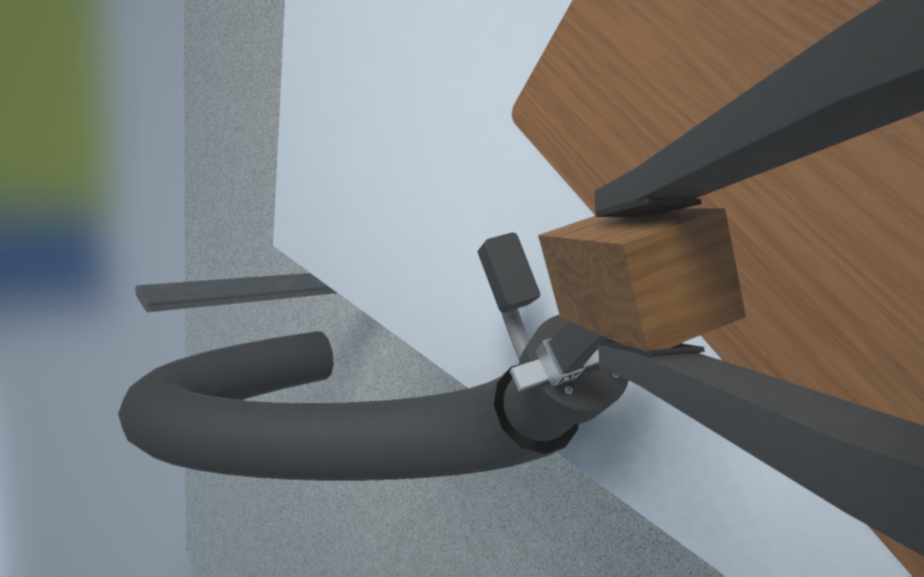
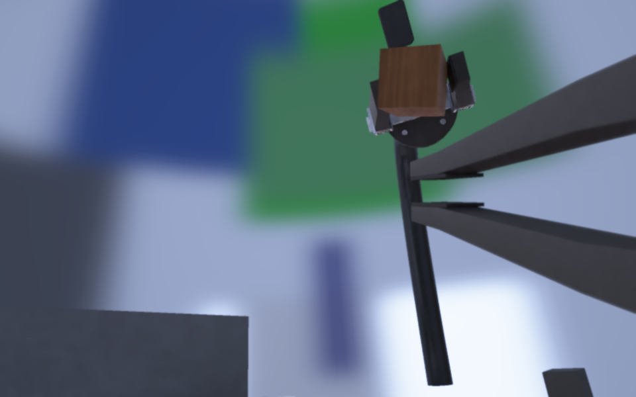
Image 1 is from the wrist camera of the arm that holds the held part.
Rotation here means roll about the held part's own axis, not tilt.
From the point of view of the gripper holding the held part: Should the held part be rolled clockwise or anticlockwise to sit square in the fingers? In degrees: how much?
clockwise, 17°

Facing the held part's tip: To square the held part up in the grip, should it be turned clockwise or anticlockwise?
anticlockwise
